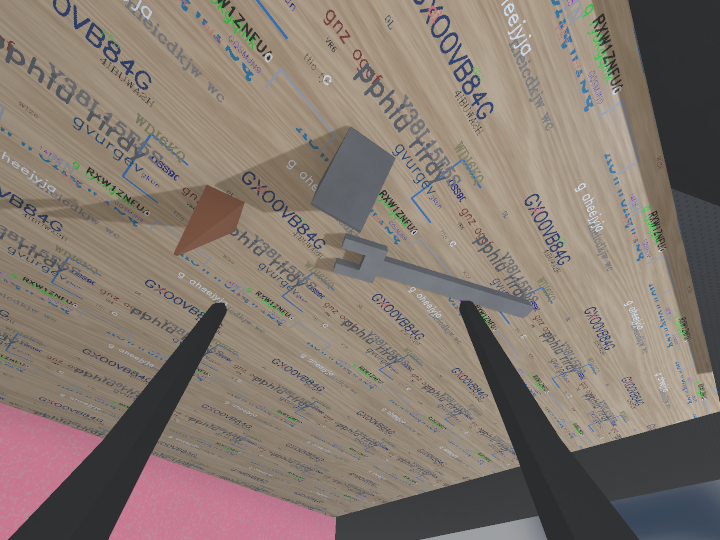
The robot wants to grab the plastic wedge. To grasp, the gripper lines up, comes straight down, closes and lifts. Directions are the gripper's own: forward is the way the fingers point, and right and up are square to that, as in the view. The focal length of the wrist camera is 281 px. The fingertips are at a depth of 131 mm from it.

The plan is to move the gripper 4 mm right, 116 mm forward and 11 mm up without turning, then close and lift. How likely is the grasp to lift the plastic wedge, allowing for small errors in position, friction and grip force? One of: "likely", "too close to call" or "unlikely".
too close to call
